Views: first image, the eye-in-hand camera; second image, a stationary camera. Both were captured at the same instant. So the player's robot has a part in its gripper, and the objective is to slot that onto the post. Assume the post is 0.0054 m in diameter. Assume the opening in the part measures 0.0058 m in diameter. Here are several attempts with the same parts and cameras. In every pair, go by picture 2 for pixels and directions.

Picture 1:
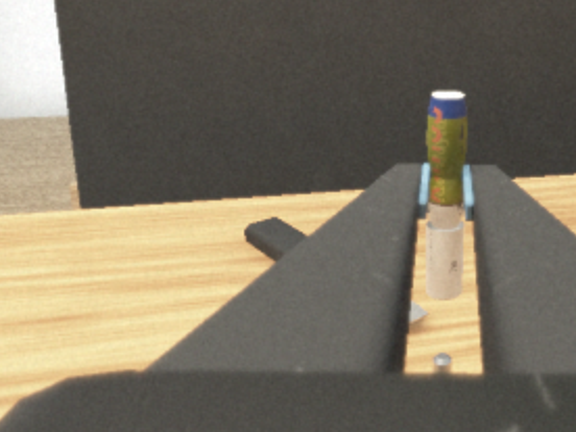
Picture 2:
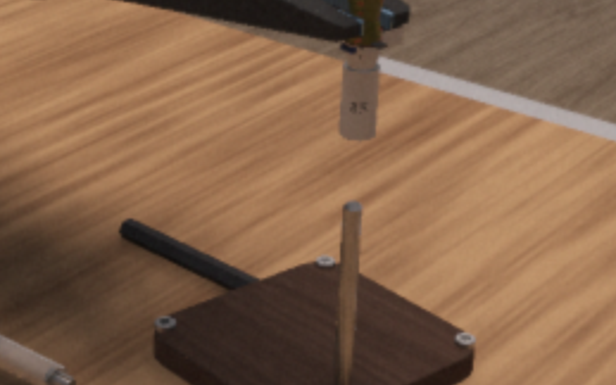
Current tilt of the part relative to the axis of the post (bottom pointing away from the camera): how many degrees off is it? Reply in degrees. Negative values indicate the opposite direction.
0.0

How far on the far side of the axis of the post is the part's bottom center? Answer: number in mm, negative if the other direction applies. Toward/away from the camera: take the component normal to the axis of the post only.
0.0

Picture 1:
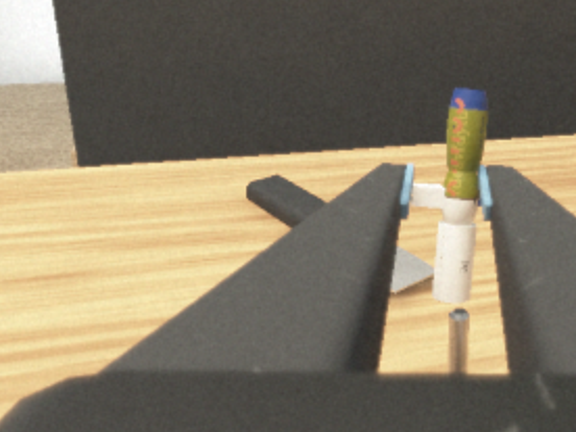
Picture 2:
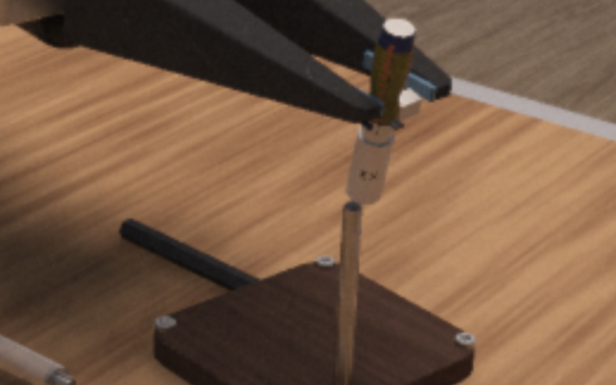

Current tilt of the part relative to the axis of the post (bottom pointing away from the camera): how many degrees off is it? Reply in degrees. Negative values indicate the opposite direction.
+13.6

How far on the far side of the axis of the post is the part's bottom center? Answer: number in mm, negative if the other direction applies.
+0.4

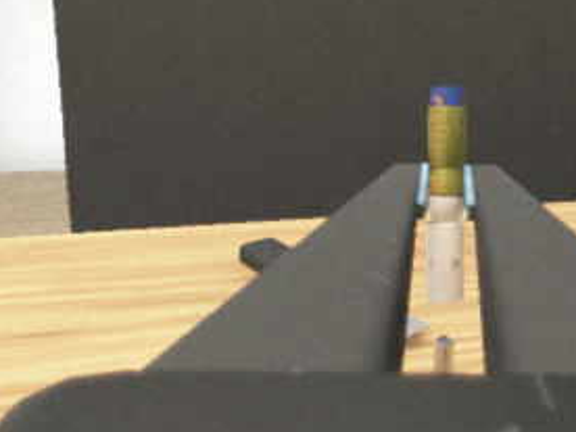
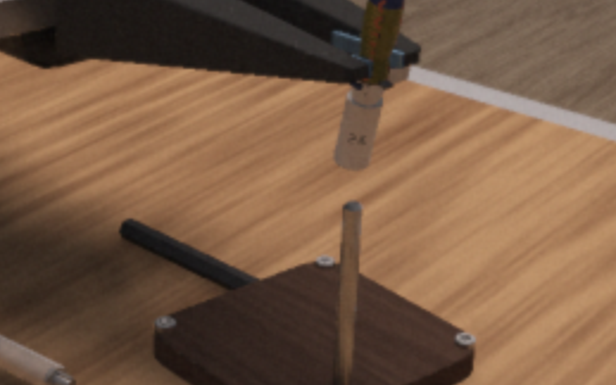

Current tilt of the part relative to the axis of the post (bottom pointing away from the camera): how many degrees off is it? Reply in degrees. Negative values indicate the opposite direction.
+8.1

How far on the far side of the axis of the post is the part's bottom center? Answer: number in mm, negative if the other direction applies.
+1.3
